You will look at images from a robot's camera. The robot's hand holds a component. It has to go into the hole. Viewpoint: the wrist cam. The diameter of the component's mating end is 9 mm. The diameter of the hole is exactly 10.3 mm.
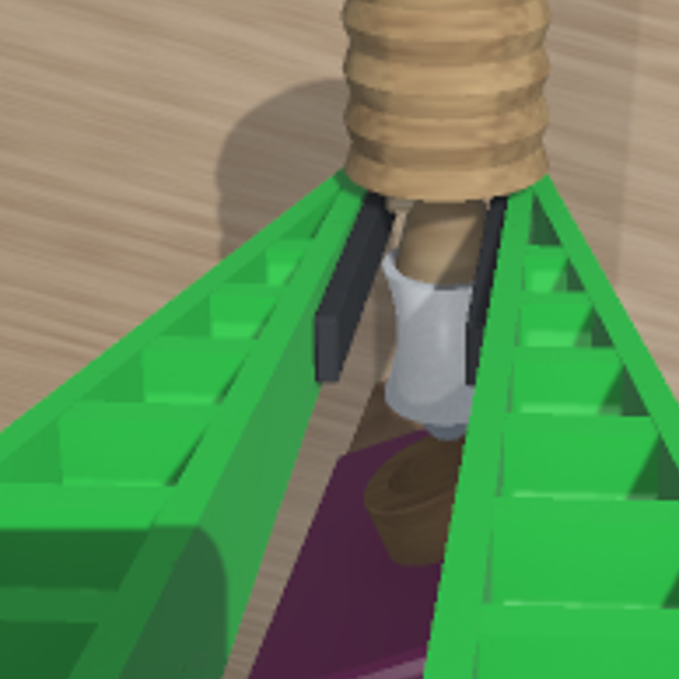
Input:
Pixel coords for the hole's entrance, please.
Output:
(426, 467)

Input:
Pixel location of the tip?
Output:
(448, 431)

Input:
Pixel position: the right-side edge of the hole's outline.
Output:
(463, 447)

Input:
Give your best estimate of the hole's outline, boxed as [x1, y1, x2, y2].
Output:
[388, 442, 464, 493]

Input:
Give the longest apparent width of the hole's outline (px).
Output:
85

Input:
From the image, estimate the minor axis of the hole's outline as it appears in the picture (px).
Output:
36

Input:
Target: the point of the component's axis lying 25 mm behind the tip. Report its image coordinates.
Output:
(447, 247)

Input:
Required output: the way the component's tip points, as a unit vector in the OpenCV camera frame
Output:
[-0.02, 0.96, 0.27]

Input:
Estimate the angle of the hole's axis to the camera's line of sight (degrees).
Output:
65

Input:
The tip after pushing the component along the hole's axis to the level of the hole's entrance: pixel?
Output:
(452, 441)

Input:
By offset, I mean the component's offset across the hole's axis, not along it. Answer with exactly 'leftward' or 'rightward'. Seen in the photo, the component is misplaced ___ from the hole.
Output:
rightward

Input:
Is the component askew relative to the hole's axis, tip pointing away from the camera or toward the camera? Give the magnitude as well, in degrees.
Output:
9 deg away

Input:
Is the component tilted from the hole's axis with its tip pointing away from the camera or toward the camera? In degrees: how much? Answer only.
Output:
9 deg away

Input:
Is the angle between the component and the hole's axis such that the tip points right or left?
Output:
left

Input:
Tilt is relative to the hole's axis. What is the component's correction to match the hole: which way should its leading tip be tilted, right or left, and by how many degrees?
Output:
Right, 22 degrees

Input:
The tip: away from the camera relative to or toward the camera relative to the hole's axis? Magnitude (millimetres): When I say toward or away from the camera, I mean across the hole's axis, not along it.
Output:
3.2 mm away

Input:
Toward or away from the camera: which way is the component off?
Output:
Away from the camera
